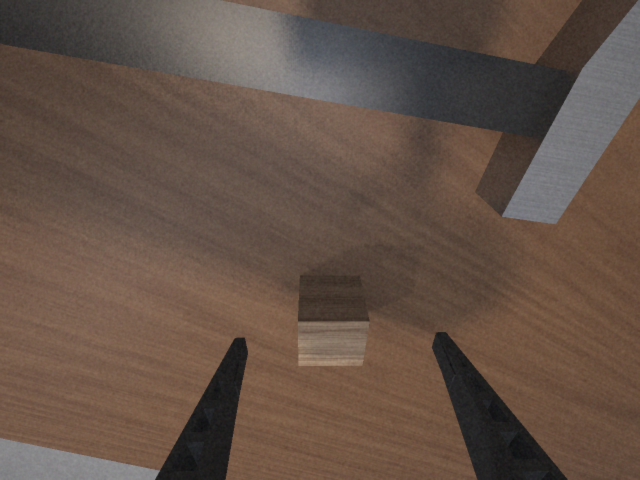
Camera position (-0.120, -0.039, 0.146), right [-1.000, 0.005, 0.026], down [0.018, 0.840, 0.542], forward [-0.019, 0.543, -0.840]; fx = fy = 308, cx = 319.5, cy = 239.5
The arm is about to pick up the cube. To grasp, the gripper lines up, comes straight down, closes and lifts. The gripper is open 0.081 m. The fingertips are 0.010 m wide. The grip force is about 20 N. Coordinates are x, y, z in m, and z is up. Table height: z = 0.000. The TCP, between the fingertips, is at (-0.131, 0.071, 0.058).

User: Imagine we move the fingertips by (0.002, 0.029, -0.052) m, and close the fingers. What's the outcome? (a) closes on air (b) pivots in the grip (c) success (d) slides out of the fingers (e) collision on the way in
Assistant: c

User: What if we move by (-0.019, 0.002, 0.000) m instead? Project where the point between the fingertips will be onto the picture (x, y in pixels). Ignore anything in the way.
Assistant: (384, 344)

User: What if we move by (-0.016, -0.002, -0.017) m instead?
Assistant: (372, 308)

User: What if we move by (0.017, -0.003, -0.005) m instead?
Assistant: (301, 329)

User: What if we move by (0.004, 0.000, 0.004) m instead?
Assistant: (332, 350)
